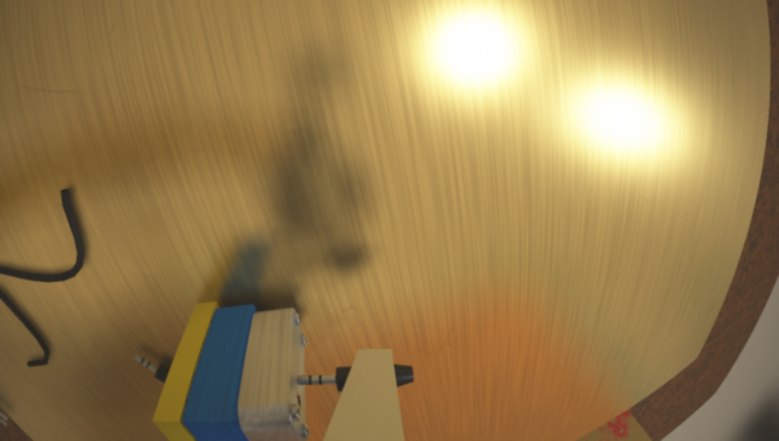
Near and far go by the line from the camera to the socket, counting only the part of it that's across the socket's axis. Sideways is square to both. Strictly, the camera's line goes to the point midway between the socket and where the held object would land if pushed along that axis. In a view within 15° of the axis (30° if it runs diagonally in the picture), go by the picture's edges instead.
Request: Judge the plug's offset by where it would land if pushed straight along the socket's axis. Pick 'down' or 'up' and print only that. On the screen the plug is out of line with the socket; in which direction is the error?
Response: up
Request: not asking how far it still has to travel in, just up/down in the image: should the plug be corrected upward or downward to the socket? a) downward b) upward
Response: a
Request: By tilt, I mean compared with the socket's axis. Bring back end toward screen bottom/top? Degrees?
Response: Toward screen top, 6°
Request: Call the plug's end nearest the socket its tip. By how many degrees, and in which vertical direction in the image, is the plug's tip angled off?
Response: 6° up
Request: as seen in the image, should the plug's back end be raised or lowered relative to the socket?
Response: it should be raised.
